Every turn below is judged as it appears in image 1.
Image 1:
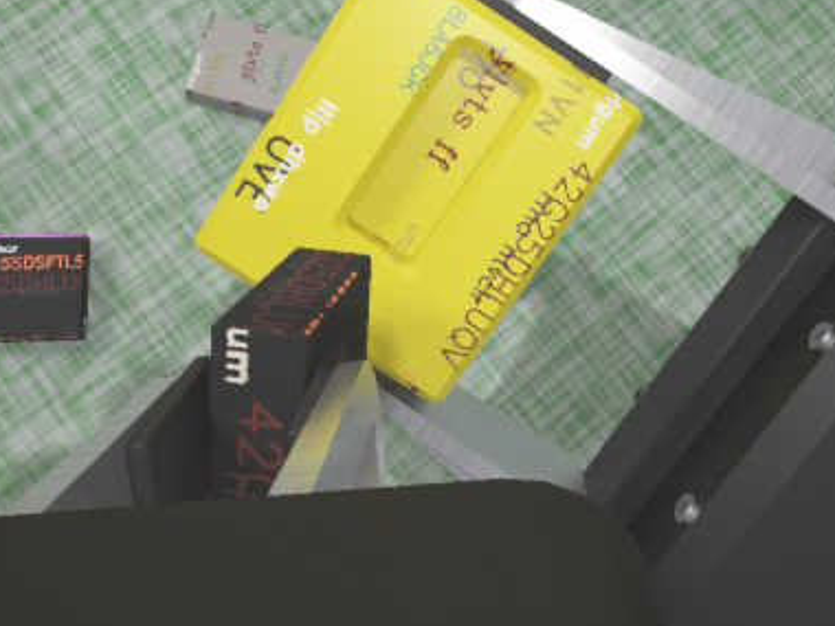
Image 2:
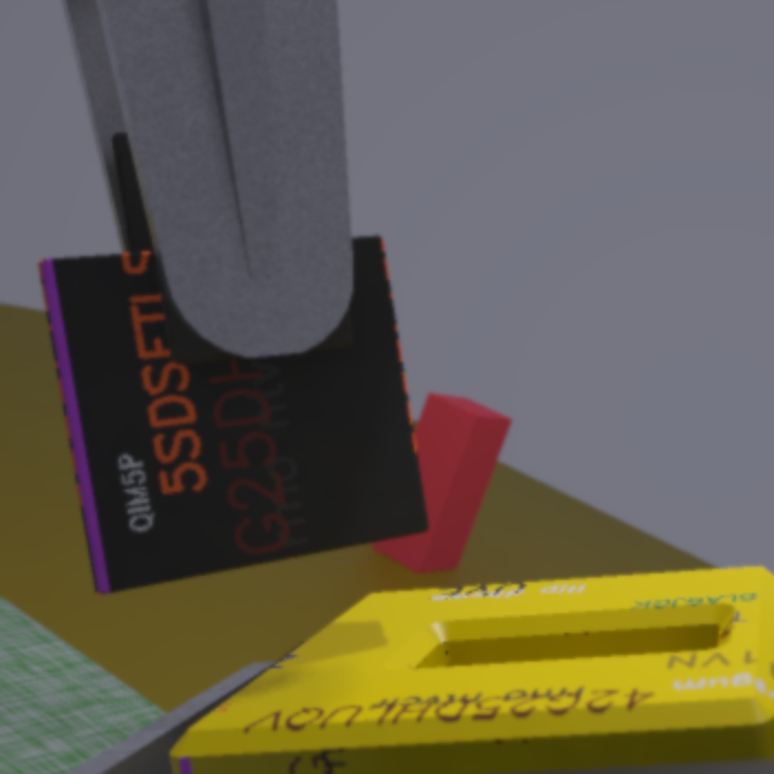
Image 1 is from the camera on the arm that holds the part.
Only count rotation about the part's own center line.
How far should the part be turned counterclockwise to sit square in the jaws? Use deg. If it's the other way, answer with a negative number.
10
